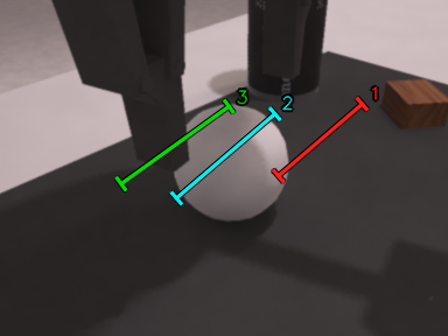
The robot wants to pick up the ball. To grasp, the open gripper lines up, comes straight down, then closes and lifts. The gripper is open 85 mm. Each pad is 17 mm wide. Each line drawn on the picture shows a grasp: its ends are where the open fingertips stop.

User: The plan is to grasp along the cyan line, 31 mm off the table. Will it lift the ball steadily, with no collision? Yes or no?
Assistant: Yes
